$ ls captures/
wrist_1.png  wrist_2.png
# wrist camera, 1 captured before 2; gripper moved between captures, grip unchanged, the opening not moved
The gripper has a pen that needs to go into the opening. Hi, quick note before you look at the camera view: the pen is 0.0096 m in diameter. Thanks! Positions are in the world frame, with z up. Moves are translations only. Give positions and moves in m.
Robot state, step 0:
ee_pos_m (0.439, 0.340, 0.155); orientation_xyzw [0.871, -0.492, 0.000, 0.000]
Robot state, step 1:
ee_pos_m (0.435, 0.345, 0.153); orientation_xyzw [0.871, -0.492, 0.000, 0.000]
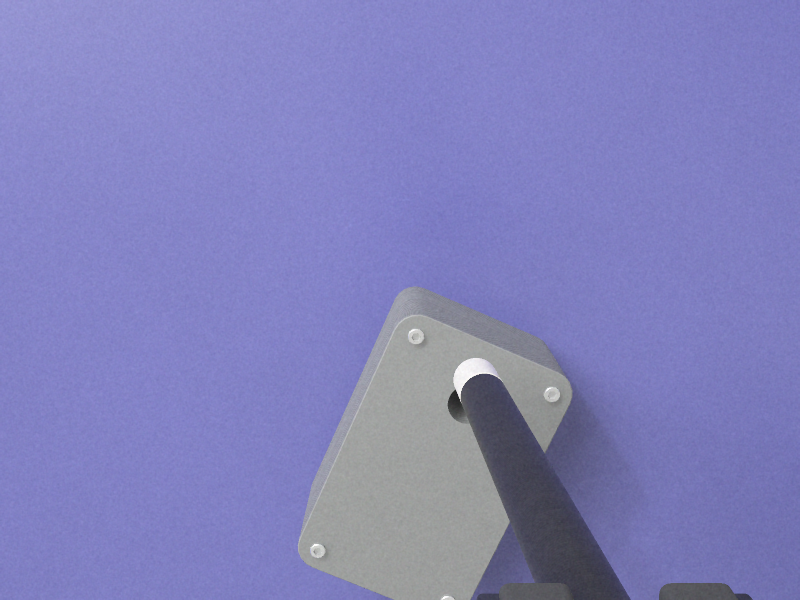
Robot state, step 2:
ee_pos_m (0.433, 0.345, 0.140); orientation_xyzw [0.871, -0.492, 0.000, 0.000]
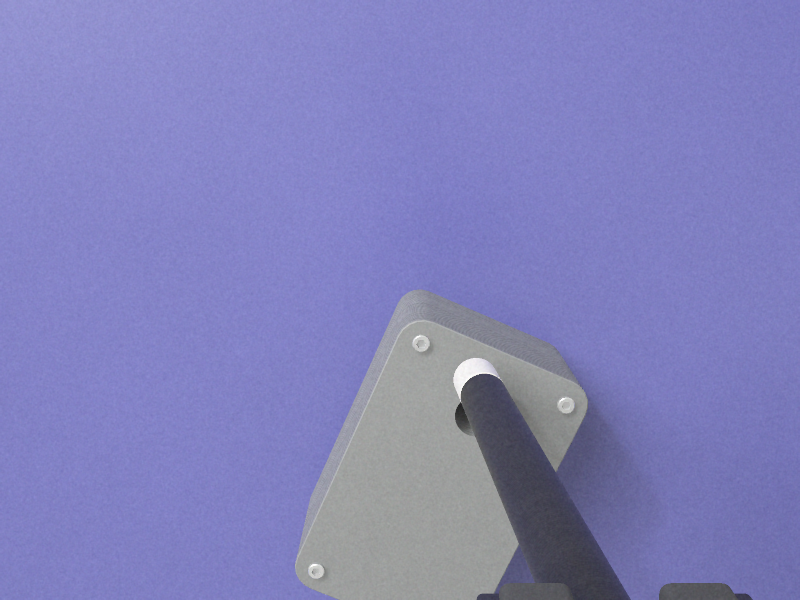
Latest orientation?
[0.871, -0.492, 0.000, 0.000]
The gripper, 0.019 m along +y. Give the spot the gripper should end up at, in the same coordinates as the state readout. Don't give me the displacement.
(0.433, 0.364, 0.140)
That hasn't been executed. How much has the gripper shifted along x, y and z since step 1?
(-0.002, 0.000, -0.013)
